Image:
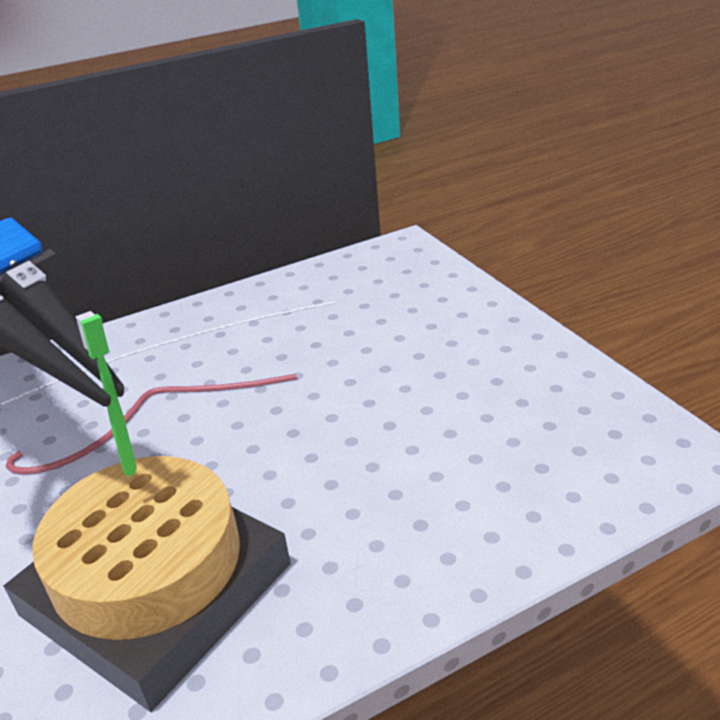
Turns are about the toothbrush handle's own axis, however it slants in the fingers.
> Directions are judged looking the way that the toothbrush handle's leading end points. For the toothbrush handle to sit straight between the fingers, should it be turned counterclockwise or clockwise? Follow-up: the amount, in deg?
14° counterclockwise

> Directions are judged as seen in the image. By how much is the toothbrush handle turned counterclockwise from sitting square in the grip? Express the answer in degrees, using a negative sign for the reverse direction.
-14
